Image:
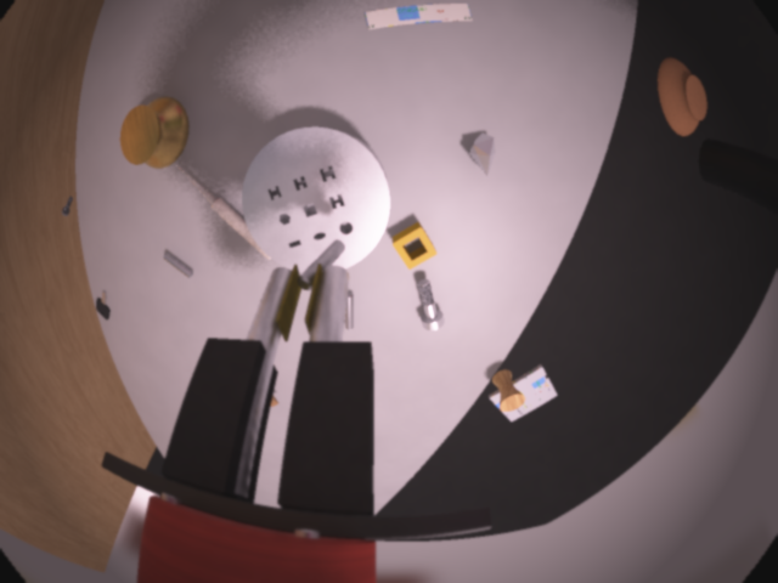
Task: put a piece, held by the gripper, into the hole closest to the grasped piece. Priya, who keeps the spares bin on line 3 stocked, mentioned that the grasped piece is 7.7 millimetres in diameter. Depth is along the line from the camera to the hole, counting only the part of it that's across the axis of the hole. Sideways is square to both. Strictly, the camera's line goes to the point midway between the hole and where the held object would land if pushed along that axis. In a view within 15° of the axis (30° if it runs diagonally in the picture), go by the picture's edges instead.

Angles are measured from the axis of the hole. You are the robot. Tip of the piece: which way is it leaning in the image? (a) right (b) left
a
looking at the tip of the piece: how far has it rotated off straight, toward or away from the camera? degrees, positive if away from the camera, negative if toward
-18°
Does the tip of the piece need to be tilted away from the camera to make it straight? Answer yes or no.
yes
